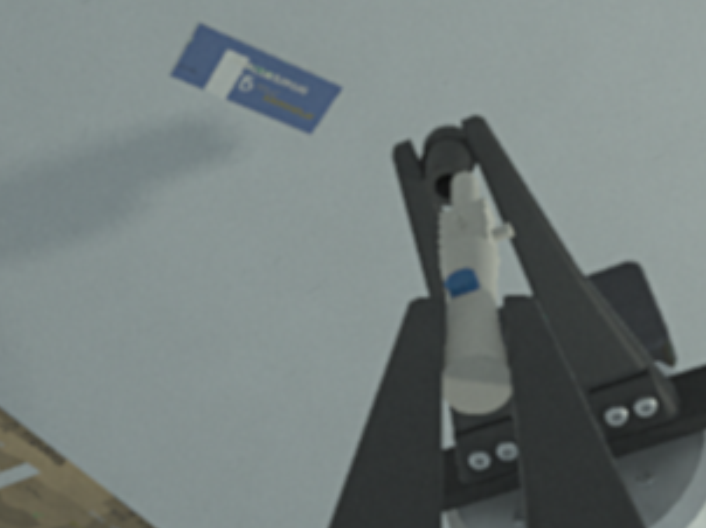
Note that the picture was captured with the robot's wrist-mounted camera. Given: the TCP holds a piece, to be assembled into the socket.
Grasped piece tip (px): (465, 183)
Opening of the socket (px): (447, 186)
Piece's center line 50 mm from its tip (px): (472, 319)
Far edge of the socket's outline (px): (447, 199)
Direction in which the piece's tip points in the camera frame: [-0.03, -0.38, 0.92]
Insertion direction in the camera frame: [0.00, -0.32, 0.95]
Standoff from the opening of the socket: 9 mm
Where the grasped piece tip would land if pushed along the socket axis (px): (465, 167)
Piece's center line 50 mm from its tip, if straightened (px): (465, 301)

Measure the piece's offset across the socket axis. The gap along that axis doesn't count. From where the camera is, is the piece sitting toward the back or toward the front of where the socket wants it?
front

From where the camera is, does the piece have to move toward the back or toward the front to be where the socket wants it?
back

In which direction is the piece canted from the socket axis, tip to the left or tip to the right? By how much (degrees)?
Left, 1 deg

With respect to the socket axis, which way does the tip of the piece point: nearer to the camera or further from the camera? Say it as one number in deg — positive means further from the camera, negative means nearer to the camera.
-4

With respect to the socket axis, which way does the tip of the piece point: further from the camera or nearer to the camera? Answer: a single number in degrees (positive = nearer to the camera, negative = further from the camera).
4
